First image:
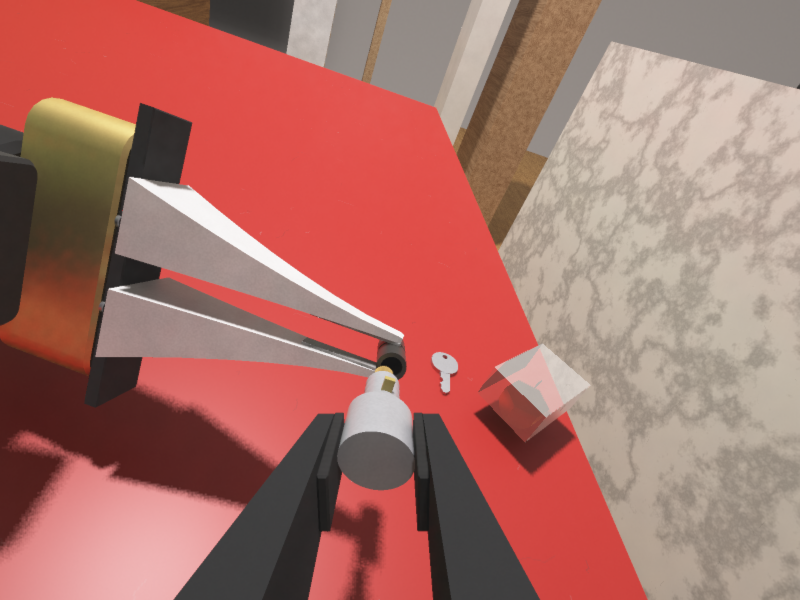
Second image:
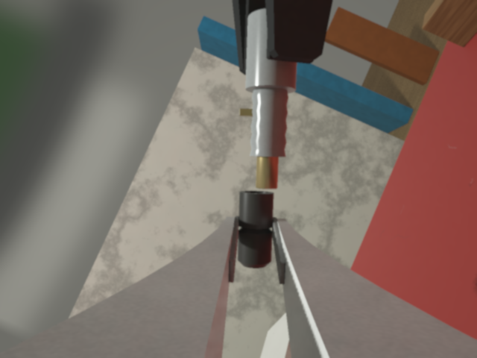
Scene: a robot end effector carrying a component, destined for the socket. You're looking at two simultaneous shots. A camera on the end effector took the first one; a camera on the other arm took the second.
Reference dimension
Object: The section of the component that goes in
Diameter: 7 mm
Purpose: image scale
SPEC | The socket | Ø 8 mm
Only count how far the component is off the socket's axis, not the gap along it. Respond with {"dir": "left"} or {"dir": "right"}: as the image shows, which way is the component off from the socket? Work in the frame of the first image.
{"dir": "left"}
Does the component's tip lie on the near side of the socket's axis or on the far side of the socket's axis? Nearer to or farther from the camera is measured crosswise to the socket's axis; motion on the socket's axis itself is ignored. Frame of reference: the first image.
Far side
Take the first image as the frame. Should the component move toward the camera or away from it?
toward
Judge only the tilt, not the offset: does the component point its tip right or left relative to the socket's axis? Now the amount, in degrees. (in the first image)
Right, 1°
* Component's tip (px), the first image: [383, 374]
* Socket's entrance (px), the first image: [391, 367]
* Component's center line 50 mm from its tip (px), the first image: [376, 456]
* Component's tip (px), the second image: [266, 188]
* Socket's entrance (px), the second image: [256, 192]
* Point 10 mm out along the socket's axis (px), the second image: [257, 161]
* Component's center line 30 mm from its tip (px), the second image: [270, 92]
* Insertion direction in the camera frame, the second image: [-0.03, 1.00, 0.08]
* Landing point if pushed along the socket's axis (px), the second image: [266, 193]
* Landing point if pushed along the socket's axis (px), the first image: [383, 373]
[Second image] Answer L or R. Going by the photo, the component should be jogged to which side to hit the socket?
L
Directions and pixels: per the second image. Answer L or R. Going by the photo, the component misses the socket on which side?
R
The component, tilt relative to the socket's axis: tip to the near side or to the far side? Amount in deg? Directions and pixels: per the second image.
Far side, 1°
